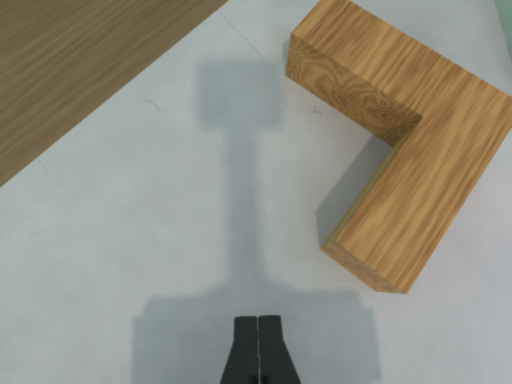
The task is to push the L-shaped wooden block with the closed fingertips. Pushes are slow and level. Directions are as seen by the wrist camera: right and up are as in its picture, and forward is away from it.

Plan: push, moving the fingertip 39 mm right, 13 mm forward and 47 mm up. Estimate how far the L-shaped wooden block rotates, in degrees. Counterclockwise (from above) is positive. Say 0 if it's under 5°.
0

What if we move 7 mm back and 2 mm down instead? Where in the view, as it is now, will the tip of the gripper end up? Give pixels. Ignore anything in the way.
(257, 335)
